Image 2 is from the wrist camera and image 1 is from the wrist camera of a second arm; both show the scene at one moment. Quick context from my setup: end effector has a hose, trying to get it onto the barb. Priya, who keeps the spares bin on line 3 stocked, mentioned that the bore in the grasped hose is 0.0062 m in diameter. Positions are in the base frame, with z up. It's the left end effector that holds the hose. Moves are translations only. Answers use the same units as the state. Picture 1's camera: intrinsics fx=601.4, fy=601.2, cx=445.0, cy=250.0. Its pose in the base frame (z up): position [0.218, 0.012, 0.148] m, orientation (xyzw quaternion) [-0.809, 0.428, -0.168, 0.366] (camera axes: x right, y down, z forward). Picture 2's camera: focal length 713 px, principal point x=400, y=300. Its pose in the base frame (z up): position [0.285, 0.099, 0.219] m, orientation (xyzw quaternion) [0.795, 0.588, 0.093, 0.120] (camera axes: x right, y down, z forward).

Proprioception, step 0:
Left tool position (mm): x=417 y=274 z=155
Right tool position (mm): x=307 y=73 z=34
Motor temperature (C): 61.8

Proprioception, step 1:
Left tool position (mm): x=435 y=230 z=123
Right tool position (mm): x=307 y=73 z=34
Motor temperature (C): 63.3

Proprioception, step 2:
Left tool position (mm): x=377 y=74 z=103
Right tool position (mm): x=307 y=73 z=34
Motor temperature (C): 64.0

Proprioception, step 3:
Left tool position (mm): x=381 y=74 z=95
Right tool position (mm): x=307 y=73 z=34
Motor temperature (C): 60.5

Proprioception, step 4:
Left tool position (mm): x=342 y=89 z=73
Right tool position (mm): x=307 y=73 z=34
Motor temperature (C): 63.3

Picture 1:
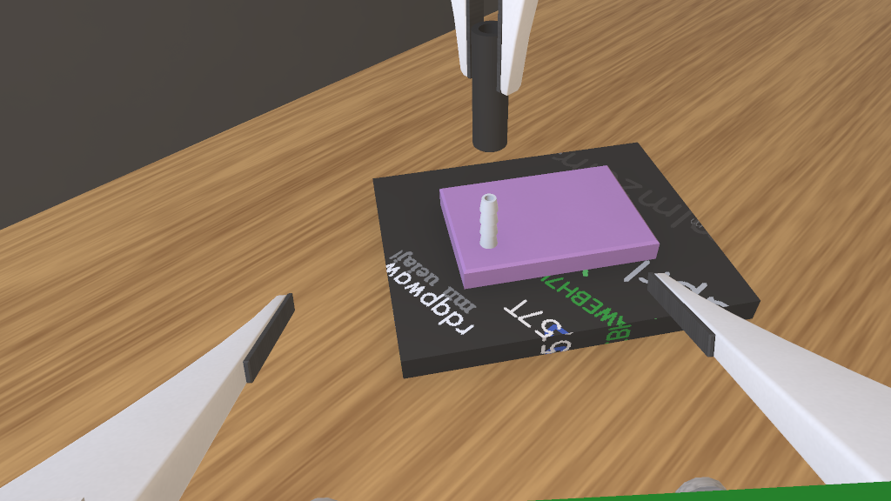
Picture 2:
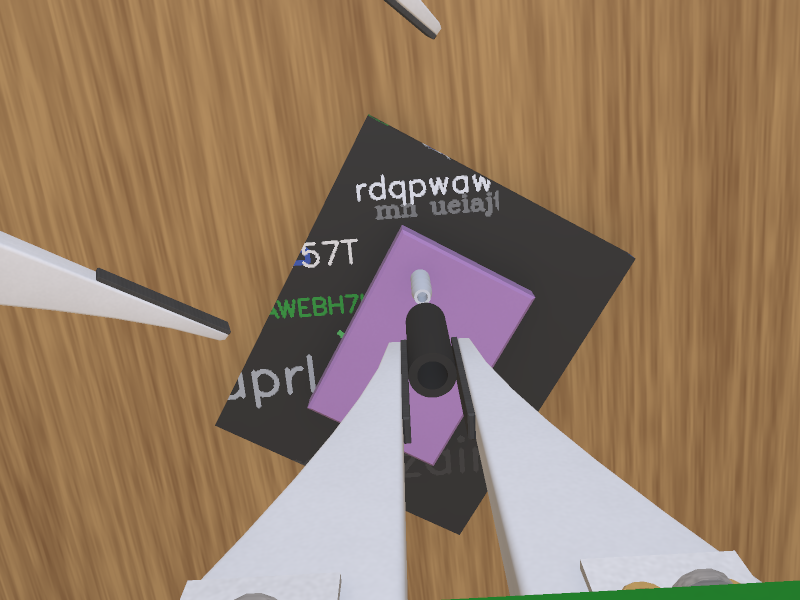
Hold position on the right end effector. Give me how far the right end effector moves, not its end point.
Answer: x=0 y=0 z=0

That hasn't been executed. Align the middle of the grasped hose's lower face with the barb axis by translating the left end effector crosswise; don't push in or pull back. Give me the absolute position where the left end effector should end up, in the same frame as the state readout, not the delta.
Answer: x=342 y=89 z=73
